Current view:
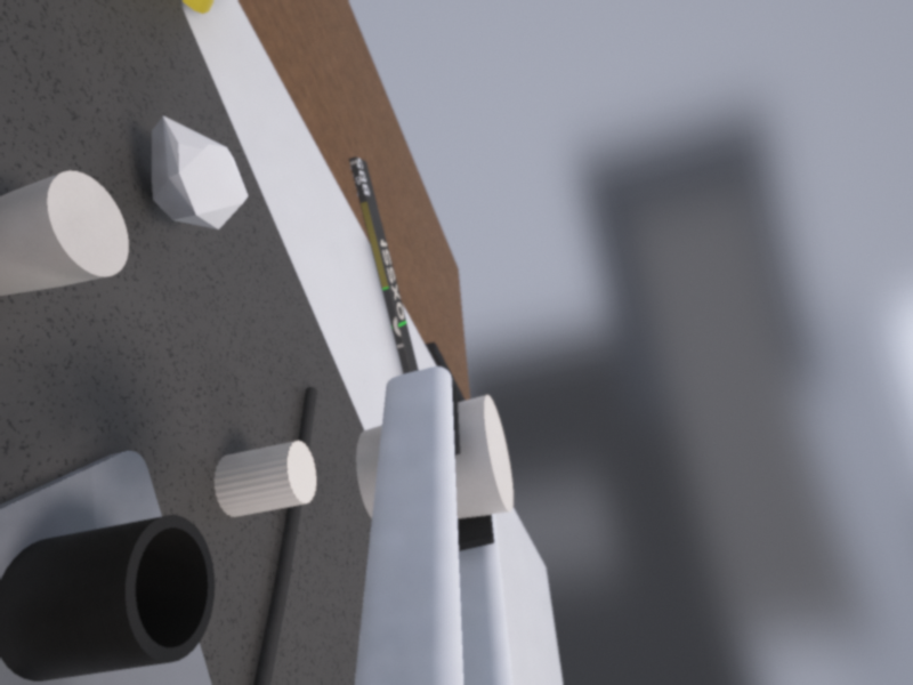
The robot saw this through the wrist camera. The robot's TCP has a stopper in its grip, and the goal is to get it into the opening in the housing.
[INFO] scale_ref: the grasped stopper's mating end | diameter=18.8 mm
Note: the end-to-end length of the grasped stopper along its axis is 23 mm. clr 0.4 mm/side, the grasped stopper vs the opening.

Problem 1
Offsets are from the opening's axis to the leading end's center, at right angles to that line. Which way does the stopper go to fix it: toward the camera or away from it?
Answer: Toward the camera, 6.4 mm.
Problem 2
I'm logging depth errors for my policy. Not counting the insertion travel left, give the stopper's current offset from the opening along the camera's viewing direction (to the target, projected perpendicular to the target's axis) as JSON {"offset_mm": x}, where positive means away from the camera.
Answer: {"offset_mm": 6.4}
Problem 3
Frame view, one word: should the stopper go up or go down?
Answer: down
